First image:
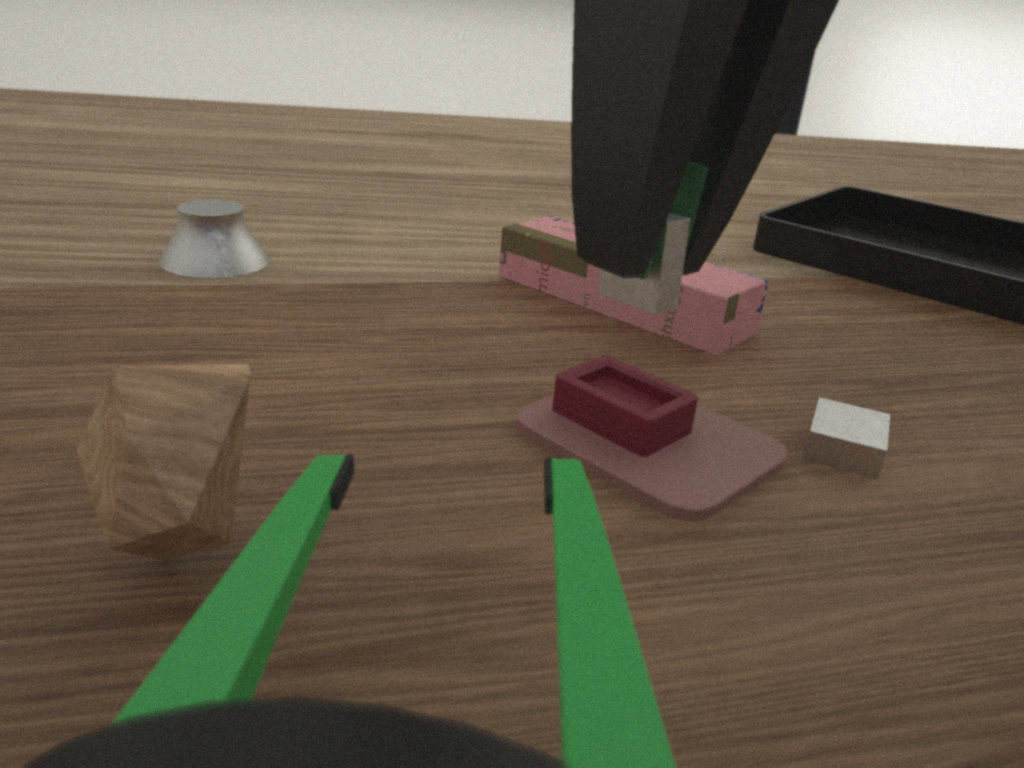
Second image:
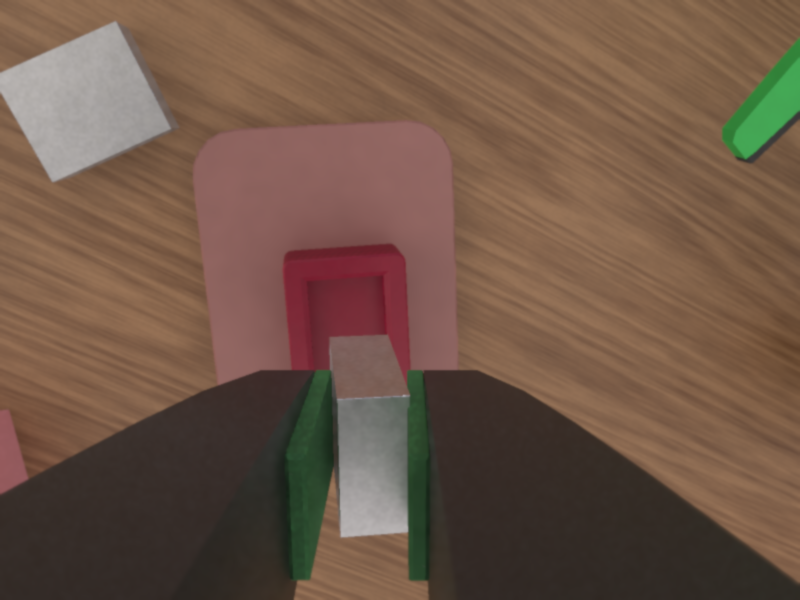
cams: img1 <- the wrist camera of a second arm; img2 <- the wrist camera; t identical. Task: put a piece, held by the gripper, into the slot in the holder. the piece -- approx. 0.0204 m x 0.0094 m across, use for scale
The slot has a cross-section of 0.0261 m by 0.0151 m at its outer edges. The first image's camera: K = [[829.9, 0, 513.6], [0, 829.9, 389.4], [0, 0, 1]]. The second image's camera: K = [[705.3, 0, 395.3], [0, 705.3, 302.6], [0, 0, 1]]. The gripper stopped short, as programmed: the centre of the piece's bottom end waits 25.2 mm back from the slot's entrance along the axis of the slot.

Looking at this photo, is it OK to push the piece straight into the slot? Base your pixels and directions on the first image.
No. Roll the piece 3° counterclockwise, as seen from its rear end. Then push it straight in.
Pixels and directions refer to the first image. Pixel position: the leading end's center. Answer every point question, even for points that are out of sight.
[636, 300]
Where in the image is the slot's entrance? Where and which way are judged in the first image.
[626, 384]
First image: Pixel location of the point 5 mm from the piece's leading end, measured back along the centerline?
[639, 283]
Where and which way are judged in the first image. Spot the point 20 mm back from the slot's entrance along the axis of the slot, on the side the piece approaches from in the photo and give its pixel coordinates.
[636, 319]
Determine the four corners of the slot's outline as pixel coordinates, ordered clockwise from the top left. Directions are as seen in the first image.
[574, 375], [607, 362], [679, 394], [647, 409]
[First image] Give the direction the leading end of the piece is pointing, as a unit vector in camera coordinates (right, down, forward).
[-0.05, 0.90, 0.42]
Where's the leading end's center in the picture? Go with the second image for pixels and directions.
[359, 394]
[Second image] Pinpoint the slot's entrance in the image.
[350, 343]
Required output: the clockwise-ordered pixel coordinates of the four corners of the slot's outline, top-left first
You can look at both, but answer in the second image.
[306, 282], [384, 276], [391, 400], [317, 407]
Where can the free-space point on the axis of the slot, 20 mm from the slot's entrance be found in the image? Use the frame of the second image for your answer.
[358, 378]
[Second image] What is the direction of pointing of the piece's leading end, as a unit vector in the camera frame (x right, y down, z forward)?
[-0.13, -0.28, 0.95]
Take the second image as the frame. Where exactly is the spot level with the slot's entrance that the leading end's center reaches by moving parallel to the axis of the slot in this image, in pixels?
[349, 347]
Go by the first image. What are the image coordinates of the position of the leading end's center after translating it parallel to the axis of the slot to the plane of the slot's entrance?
[624, 383]
